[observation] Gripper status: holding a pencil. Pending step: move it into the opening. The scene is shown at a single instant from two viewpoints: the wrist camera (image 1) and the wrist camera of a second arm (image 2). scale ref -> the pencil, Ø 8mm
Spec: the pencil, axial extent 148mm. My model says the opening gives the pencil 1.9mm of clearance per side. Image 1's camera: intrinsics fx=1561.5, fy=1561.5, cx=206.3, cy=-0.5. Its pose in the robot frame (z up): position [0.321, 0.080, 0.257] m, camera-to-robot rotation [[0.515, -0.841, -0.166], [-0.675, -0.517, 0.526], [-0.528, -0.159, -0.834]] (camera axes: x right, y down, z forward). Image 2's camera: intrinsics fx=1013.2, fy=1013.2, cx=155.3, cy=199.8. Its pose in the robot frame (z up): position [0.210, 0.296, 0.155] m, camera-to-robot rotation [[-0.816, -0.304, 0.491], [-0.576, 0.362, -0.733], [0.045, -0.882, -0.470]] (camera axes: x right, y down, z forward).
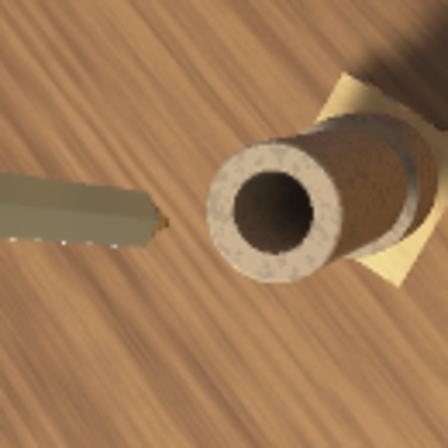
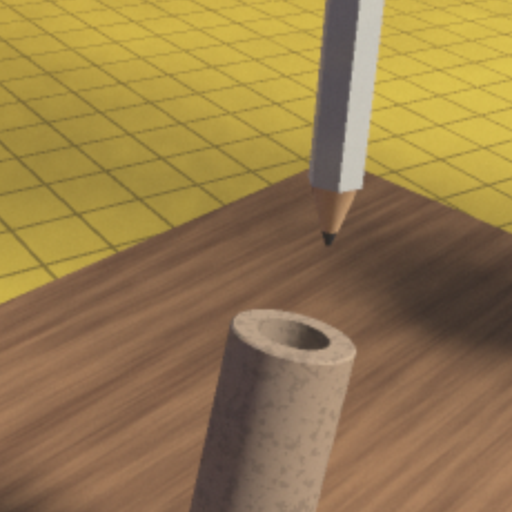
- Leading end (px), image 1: [166, 222]
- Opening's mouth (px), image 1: [272, 212]
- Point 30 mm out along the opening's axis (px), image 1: [202, 235]
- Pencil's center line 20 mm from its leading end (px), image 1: [93, 215]
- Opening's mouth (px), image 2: [293, 333]
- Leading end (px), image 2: [328, 245]
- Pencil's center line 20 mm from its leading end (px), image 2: [342, 111]
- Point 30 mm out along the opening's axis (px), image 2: [336, 151]
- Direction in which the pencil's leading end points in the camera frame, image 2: [-0.04, 0.93, 0.36]
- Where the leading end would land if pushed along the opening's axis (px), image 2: [300, 358]
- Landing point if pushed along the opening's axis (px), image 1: [210, 209]
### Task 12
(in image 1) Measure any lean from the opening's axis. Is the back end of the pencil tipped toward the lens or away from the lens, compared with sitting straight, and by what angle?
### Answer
Away from the lens, 3°
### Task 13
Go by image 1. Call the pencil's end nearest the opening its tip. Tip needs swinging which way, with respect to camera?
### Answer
Away from the camera.
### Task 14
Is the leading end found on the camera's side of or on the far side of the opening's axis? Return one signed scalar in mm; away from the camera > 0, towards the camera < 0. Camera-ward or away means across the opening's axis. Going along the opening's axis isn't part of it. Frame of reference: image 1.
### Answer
9
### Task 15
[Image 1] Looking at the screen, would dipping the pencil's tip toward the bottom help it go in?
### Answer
No
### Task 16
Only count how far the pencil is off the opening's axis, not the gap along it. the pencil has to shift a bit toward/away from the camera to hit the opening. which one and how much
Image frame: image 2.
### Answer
away, 9 mm
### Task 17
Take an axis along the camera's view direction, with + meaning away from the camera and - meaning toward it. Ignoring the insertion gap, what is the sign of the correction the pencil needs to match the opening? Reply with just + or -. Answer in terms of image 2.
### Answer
+
